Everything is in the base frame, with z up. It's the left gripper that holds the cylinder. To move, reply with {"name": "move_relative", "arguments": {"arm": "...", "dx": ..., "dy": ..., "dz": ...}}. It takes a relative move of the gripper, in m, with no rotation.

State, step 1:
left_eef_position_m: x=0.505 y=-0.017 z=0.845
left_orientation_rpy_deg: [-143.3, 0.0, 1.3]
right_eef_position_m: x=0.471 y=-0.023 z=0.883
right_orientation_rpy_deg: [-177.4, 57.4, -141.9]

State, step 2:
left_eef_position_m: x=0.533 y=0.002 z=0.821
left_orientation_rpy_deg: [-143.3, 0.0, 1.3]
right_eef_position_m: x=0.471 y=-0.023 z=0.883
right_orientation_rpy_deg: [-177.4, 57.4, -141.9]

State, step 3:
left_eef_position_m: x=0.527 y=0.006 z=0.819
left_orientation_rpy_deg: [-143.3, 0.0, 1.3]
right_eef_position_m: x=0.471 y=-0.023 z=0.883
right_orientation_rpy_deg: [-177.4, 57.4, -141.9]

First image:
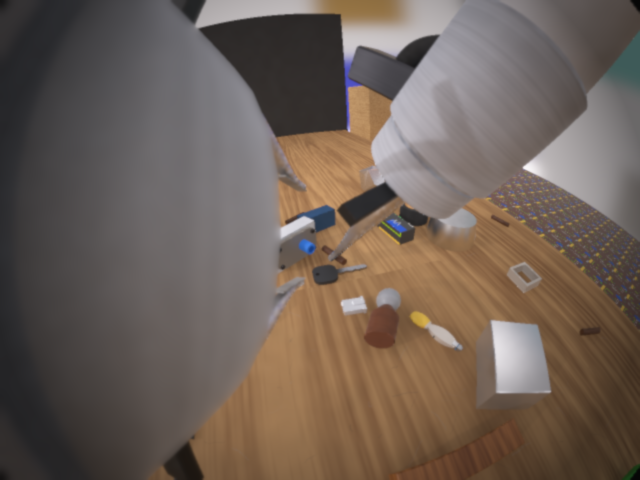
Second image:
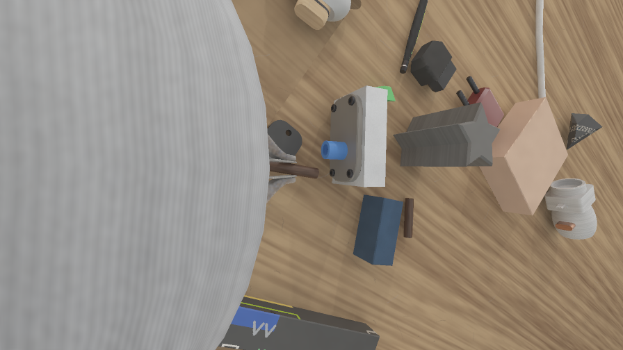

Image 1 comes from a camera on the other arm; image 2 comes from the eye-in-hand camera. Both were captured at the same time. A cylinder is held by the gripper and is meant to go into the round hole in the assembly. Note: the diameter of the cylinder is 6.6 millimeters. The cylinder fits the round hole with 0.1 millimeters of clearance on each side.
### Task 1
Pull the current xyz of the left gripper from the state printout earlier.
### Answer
x=0.527 y=0.006 z=0.819
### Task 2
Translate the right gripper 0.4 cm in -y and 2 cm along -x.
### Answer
{"name": "move_relative", "arguments": {"arm": "right", "dx": -0.020, "dy": -0.004, "dz": 0.000}}
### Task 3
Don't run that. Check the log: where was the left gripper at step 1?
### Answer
x=0.505 y=-0.017 z=0.845
